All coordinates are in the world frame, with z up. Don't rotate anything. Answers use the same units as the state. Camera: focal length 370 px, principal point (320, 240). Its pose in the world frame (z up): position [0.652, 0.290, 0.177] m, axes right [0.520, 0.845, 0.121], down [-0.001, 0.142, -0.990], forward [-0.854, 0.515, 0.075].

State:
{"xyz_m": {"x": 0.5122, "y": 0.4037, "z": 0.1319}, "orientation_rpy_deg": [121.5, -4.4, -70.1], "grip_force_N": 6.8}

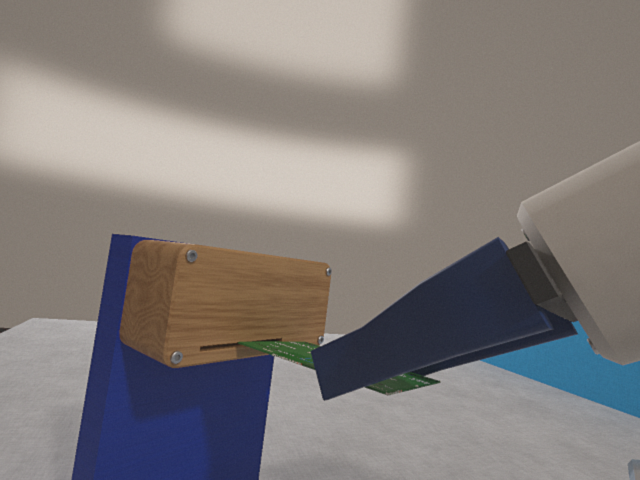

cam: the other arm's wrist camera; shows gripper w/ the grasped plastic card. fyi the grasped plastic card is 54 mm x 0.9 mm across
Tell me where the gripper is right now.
{"x": 0.5122, "y": 0.4037, "z": 0.1319}
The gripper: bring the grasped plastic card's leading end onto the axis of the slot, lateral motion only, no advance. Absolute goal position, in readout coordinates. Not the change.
{"x": 0.5188, "y": 0.3856, "z": 0.1319}
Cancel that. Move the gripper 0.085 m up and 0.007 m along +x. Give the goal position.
{"x": 0.5192, "y": 0.4037, "z": 0.2169}
